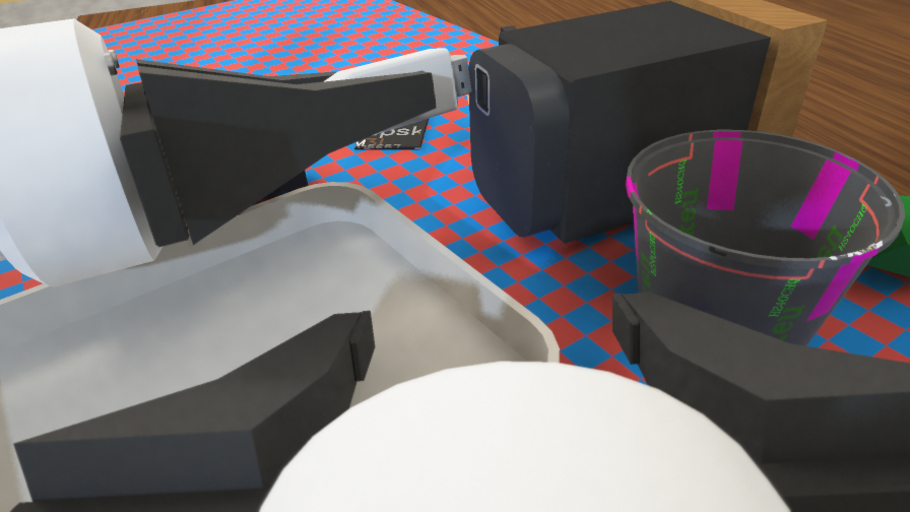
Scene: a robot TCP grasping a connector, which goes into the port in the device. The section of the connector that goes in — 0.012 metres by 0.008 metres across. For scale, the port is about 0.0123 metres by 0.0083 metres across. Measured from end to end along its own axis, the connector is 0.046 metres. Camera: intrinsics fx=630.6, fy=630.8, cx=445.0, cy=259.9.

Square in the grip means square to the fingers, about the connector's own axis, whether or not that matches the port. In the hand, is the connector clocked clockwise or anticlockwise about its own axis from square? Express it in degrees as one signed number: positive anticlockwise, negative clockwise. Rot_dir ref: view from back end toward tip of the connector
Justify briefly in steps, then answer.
Across its tip, its midline runs from (459, 54) to (465, 92)
Square in the fingers, that would run from (459, 54) to (465, 92)
So it's rolled about 0°
Answer: 0
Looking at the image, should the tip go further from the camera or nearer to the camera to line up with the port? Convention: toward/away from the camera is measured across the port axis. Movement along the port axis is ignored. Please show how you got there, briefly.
Tip at (462, 73), port at (482, 90)
Gap along the axis ≈ 1.1 mm
Pushed straight in, it lands at (465, 73)
Its miss has a component of 13.3 px further from the camera
Scale that way ≈ 1.19 px/mm
Offset = 13.3 / 1.19 = 11.2 mm
Answer: Nearer
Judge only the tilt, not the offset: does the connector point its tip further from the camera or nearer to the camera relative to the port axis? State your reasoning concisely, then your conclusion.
Tip at (462, 73)
10 mm back along its center line: (437, 81)
If it were straight, that would be at (433, 79)
The difference has a component of 2.2 px nearer to the camera
At about 1.01 px/mm, that's 2.2 / 1.01 = 2.2 mm
Its back end leans asin(2.2 / 10) = 13° that way, so its tip points further from the camera
Answer: Further
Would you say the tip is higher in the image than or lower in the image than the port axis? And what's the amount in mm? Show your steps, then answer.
Tip at (462, 73), port at (482, 90)
Gap along the axis ≈ 1.1 mm
Pushed straight in, it lands at (465, 73)
Its miss has a component of 19.8 px toward the top of the picture
Scale that way ≈ 3.29 px/mm
Offset = 19.8 / 3.29 = 6.0 mm
Answer: Higher, 6.0 mm
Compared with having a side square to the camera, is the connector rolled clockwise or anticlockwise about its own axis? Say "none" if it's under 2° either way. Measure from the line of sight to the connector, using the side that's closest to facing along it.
Clockwise
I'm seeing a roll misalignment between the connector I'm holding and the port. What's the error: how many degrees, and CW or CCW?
14° CCW
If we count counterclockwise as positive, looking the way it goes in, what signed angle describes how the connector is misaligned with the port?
14°
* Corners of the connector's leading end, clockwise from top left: (452, 54), (467, 54), (472, 93), (458, 92)
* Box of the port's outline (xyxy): [476, 66, 488, 113]
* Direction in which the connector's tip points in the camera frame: [0.82, -0.36, 0.45]
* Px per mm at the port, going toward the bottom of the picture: 3.4
